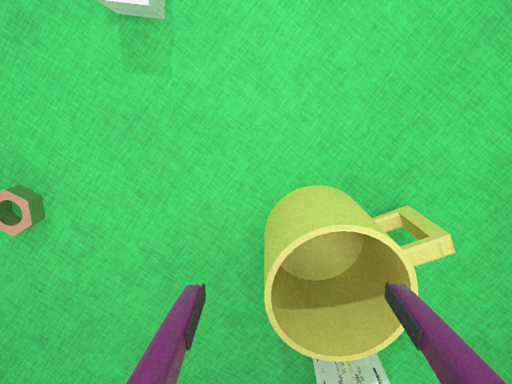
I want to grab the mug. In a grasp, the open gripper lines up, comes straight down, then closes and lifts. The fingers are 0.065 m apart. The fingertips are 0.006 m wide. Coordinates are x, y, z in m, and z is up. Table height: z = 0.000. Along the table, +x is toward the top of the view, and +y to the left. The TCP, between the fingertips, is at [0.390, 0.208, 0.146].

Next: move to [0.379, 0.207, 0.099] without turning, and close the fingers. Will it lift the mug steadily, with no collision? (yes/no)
no

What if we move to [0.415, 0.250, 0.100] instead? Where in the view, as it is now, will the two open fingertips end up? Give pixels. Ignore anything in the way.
[134, 194] and [269, 192]

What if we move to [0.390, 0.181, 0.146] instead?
[279, 291] and [460, 291]

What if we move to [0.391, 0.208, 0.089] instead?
[223, 232] and [347, 231]

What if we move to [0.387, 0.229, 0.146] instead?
[150, 296] and [326, 295]
